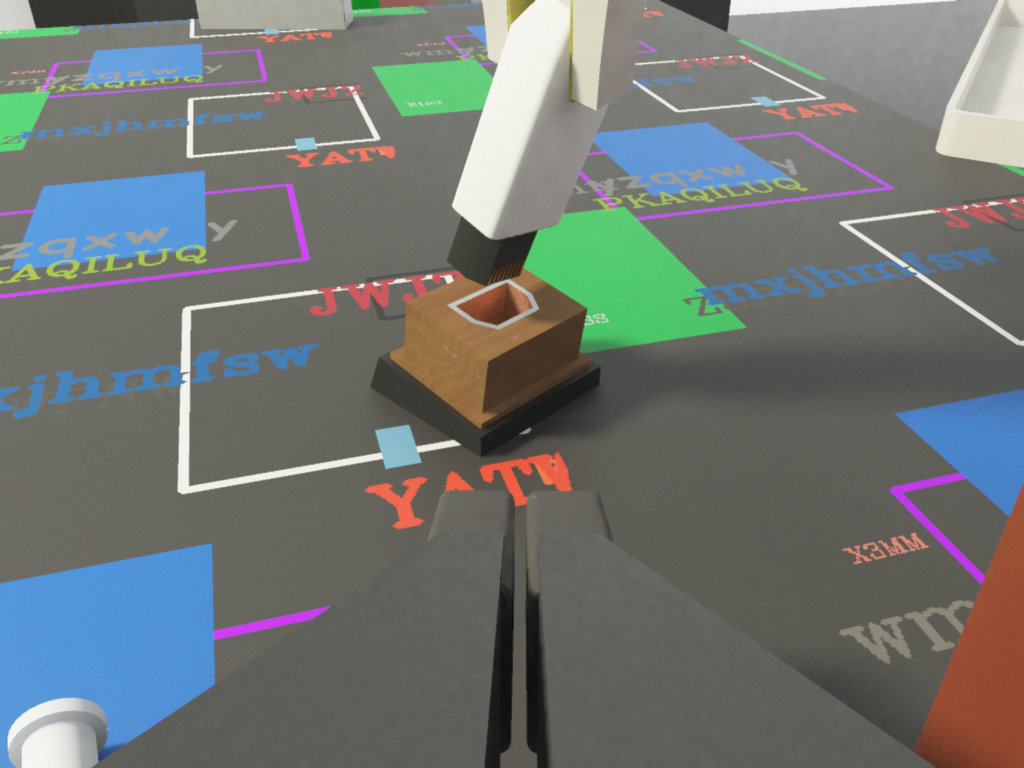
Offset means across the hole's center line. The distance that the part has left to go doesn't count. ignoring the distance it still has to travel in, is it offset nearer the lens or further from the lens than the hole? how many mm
further from the lens, 1 mm
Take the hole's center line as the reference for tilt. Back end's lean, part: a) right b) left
a
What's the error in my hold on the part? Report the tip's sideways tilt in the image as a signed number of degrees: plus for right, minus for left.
-12.2°
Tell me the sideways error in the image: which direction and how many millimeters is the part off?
Left, 3 mm
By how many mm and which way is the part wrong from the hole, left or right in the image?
3 mm left
